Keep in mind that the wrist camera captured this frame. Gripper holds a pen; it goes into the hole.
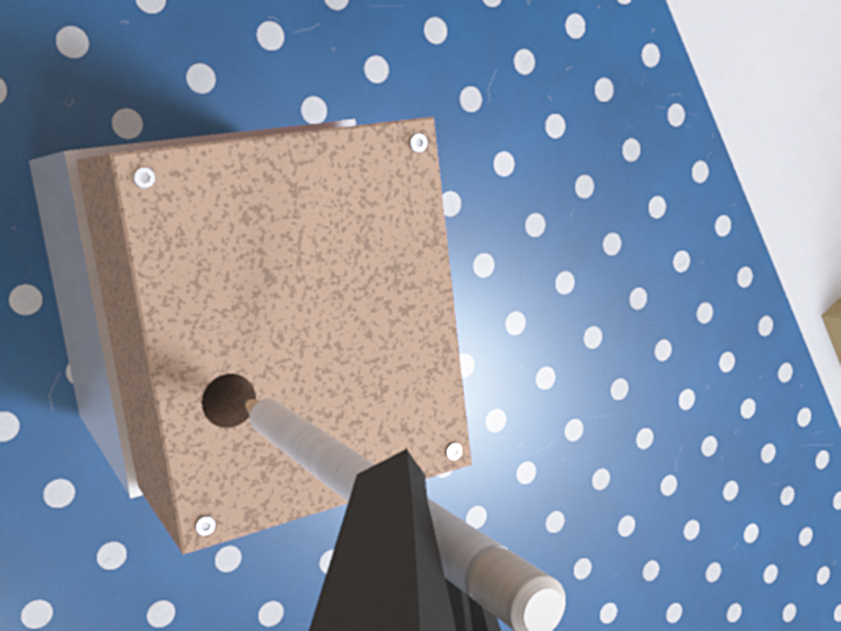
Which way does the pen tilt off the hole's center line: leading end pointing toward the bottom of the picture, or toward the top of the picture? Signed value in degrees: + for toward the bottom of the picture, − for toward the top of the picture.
0
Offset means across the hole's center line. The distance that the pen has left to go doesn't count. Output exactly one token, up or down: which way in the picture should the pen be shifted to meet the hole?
down
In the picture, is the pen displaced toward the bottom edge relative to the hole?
No
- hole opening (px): [229, 400]
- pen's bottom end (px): [245, 400]
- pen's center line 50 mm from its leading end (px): [337, 465]
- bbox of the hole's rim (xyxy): [201, 373, 256, 427]
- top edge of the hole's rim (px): [228, 373]
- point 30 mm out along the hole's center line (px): [273, 433]
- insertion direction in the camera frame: [-0.46, -0.12, 0.88]
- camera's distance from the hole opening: 20.3 cm
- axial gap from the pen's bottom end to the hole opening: 7 mm
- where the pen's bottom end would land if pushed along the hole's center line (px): [236, 394]
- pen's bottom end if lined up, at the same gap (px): [238, 407]
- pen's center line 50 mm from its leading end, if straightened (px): [336, 464]
